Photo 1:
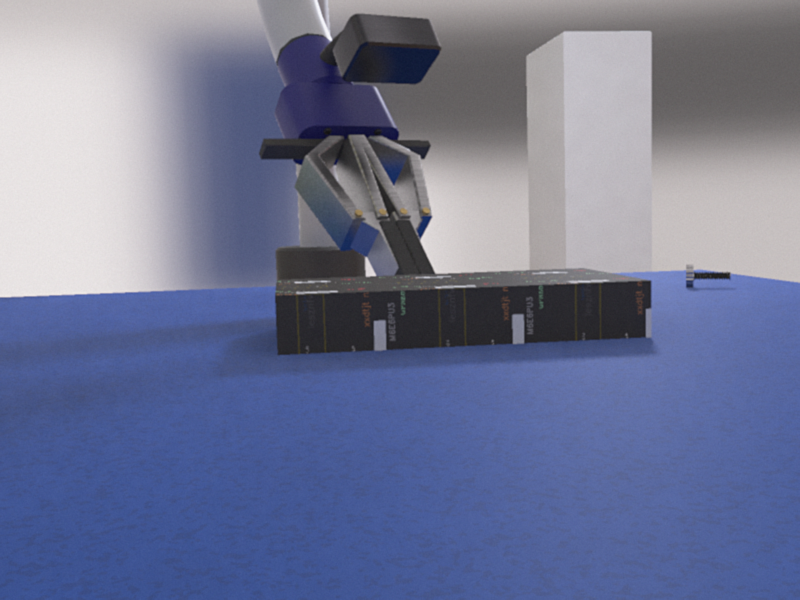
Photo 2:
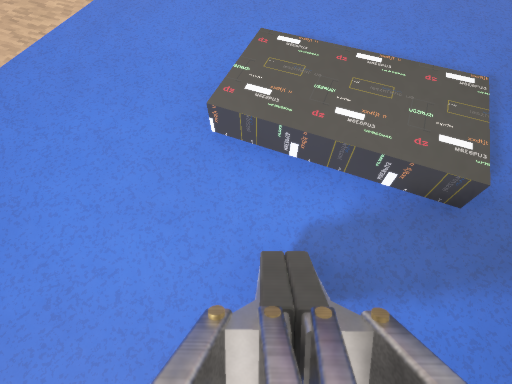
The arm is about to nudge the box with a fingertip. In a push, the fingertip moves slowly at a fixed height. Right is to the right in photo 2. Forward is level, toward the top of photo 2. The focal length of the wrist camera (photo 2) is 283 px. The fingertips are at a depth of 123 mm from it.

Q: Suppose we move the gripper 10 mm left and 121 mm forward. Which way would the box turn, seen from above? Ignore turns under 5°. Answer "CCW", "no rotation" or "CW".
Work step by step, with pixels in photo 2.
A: The push goes from (283, 279) to (259, 92).
In photo 2, it goes mostly up.
The center of mass is at (346, 104).
The push's line passes left of the center of mass.
Pushing up, left of the center of mass, turns it clockwise.
Answer: CW
